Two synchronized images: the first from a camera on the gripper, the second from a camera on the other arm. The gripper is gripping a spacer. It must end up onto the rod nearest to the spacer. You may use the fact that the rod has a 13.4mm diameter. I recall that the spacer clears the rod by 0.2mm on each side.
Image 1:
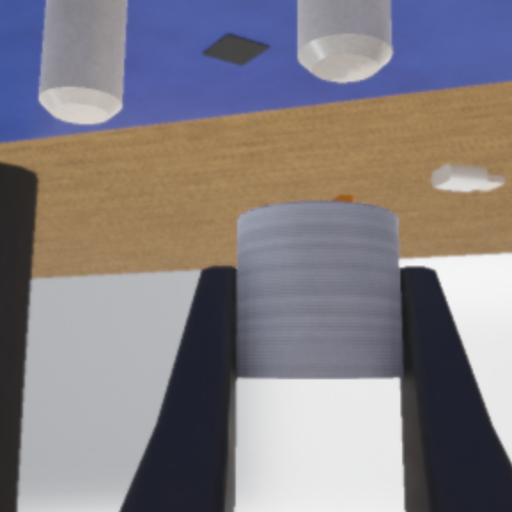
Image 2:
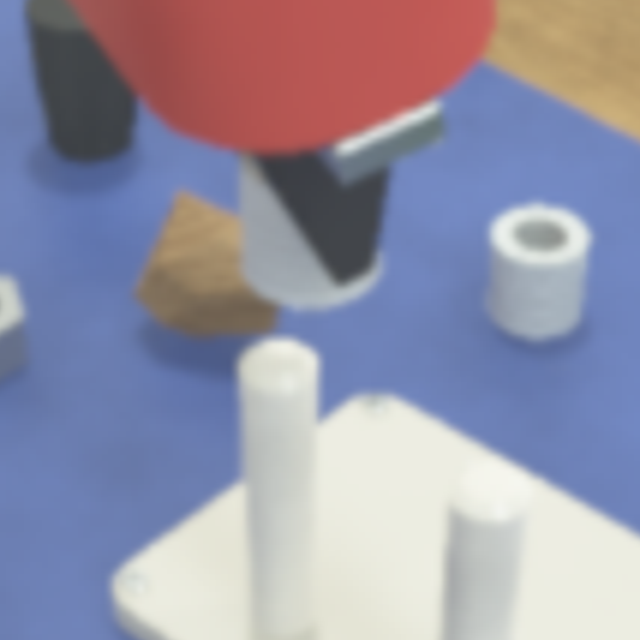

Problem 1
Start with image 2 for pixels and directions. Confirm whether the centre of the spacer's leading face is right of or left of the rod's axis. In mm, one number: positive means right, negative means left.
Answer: 5.6

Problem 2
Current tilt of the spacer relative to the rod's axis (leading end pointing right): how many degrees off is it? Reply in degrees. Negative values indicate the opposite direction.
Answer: 0

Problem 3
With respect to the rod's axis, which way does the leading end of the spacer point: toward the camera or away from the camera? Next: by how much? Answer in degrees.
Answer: 0 degrees
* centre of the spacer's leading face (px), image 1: (317, 219)
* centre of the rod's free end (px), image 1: (344, 68)
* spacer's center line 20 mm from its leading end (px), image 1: (319, 364)
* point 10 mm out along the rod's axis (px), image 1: (346, 136)
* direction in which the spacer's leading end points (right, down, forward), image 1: [0.00, -0.98, 0.22]
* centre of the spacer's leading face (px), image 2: (311, 265)
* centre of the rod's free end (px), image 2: (278, 357)
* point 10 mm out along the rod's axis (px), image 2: (277, 311)
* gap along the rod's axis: 20.9 mm
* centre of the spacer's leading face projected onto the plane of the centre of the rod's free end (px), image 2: (311, 363)
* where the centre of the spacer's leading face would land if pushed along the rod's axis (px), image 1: (315, 81)

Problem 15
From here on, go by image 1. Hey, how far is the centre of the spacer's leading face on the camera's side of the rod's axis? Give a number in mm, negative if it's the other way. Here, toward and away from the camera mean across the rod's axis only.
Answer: -4.1

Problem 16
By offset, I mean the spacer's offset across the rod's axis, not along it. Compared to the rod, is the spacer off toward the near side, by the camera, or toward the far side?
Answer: Toward the far side, 4.1 mm.
